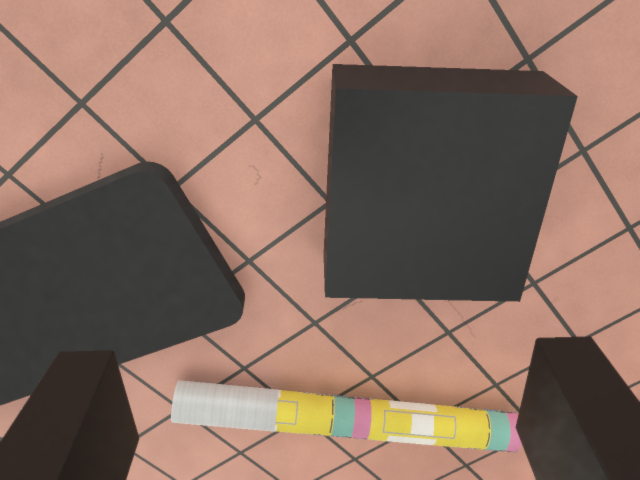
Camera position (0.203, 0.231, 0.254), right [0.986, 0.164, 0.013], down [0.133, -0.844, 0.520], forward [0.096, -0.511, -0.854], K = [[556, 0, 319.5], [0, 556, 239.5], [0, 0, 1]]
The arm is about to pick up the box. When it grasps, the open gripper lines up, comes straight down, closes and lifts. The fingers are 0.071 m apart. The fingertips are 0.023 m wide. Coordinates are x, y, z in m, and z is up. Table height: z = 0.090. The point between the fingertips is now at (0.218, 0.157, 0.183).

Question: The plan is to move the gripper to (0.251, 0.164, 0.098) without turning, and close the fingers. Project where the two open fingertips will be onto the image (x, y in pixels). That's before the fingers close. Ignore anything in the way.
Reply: (316, 183) and (546, 176)

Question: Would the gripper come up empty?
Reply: No.

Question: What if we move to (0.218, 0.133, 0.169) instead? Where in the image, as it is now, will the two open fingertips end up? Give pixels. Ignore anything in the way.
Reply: (147, 427) and (466, 418)

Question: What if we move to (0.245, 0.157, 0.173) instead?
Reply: (282, 371) and (638, 361)

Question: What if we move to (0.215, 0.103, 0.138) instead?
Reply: (162, 409) and (401, 402)
